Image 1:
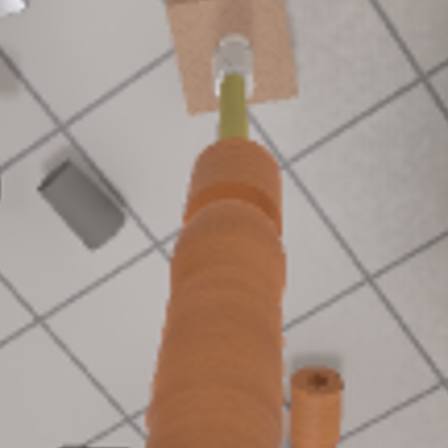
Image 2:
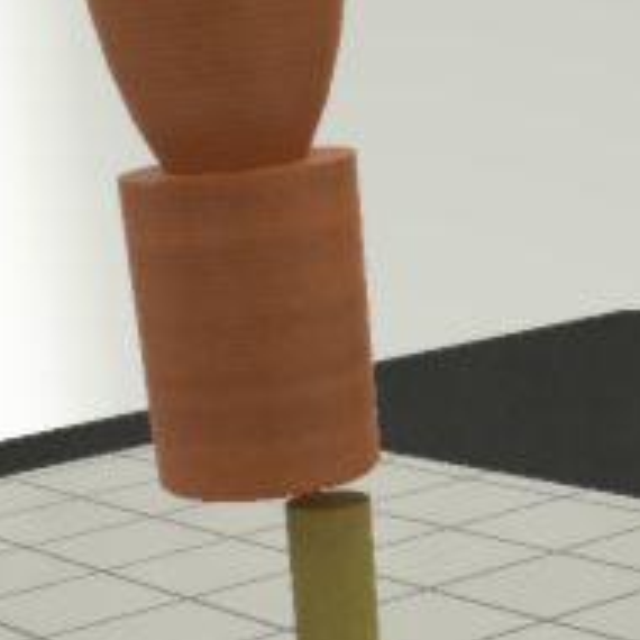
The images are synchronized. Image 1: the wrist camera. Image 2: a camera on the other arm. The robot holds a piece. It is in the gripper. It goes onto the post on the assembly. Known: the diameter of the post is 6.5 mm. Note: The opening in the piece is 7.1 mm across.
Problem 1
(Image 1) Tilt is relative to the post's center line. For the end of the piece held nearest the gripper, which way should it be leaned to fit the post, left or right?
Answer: right
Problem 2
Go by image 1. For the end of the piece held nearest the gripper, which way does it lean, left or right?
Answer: left
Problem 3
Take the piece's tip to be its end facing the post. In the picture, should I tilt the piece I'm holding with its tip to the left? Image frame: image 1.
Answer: Yes
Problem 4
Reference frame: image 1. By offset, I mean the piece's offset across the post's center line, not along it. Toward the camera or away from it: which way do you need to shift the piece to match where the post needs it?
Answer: Away
